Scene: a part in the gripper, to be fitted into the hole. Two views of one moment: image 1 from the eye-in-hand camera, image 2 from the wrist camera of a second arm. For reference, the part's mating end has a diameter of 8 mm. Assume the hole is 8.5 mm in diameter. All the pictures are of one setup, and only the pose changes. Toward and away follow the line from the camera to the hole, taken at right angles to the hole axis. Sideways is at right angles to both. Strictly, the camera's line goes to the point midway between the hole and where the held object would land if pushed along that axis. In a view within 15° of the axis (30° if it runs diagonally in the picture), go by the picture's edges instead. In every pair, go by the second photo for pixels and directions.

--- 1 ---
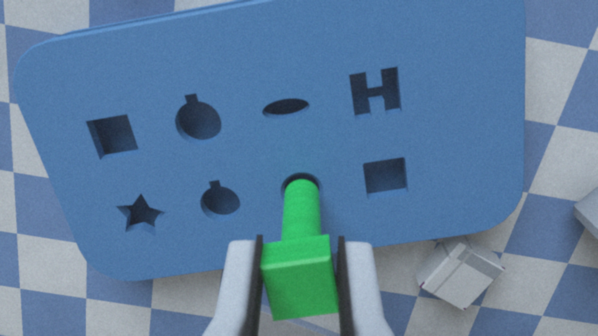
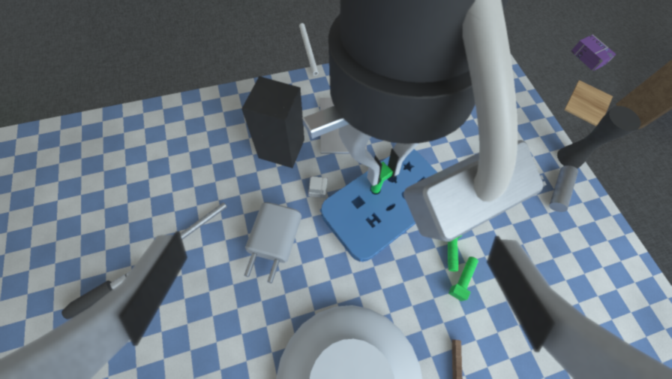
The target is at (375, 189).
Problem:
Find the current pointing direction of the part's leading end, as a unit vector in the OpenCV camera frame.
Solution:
[-0.04, 0.41, 0.91]

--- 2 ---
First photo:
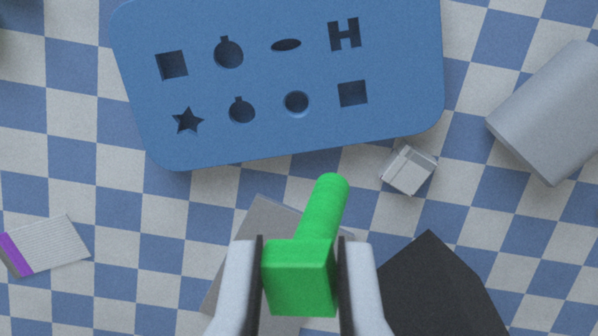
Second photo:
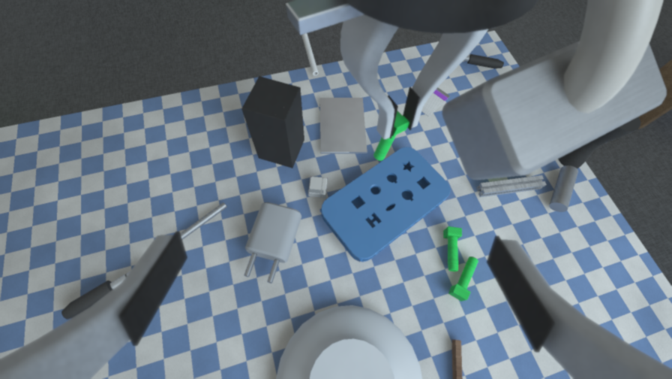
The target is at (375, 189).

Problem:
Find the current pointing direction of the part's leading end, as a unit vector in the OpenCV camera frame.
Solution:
[-0.21, 0.55, 0.81]

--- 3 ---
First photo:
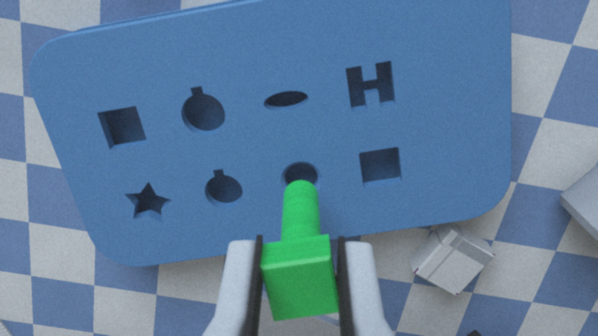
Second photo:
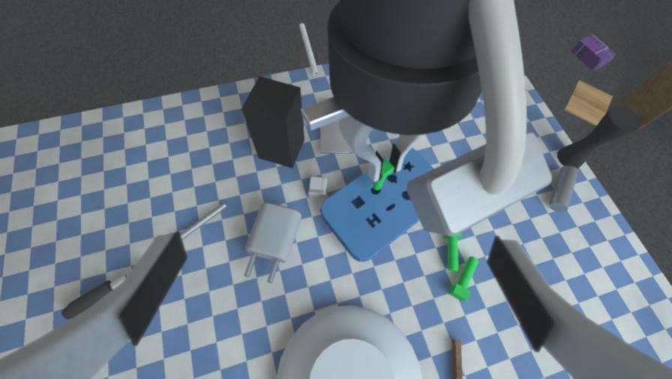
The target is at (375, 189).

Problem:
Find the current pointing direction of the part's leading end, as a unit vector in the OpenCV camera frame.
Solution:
[-0.04, 0.41, 0.91]

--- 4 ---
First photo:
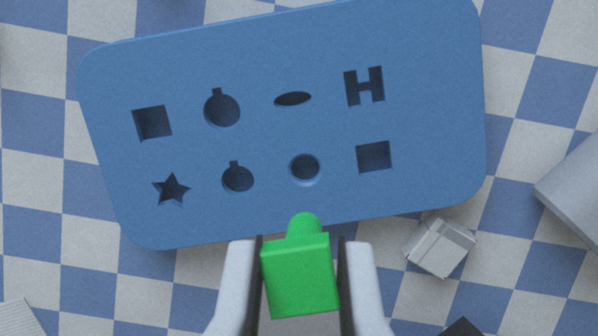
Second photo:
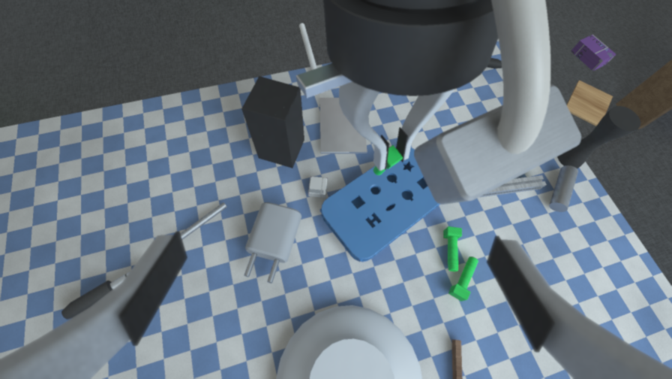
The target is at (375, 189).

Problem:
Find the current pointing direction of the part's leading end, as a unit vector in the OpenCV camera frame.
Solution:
[-0.16, 0.25, 0.95]
